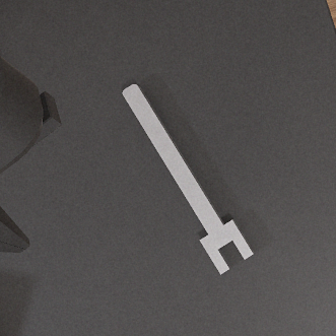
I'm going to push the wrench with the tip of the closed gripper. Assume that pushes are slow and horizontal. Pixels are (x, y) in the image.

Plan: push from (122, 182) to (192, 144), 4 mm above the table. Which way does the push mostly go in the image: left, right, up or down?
right

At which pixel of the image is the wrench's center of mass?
(188, 183)

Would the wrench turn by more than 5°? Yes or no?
Yes
